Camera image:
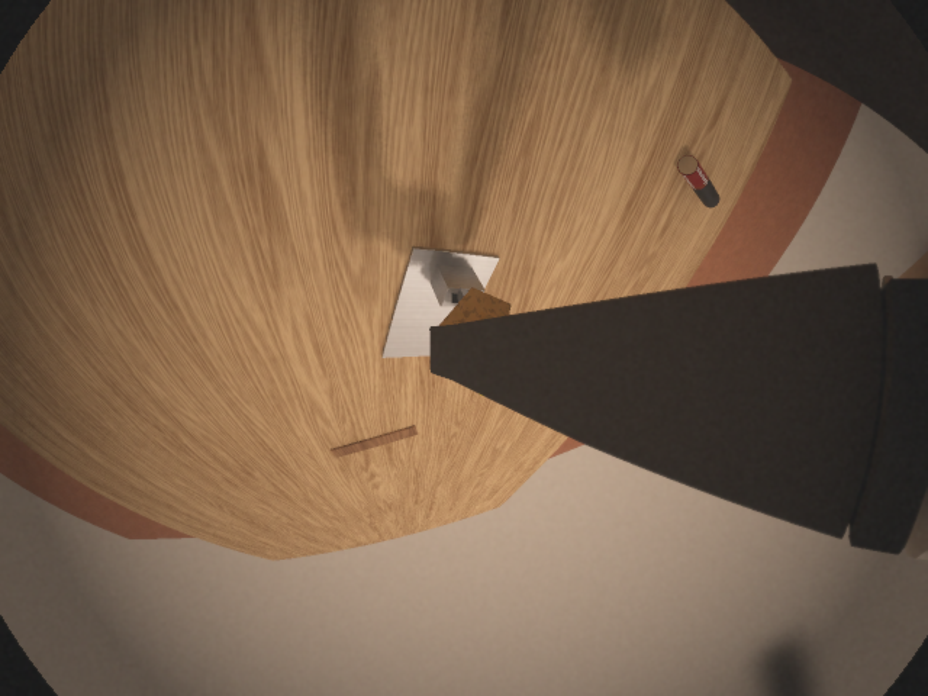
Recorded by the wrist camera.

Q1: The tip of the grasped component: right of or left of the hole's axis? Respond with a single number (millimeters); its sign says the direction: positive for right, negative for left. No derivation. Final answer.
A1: 1.9
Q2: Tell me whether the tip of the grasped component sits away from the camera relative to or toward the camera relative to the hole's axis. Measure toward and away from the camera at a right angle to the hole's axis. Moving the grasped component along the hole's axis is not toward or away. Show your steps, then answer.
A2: Tip at [464, 292], hole at [463, 298]
Gap along the axis ≈ 0.6 mm
Pushed straight in, it lands at [464, 291]
Its miss has a component of 5.8 px toward the camera
Scale that way ≈ 1.47 px/mm
Offset = 5.8 / 1.47 = 3.9 mm
Answer: Toward
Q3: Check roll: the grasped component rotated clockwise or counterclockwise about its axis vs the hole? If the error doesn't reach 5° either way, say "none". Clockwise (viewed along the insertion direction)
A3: Clockwise
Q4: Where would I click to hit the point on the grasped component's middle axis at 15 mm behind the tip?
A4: [476, 315]
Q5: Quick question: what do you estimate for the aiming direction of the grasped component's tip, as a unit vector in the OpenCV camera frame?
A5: [-0.35, -0.75, 0.57]
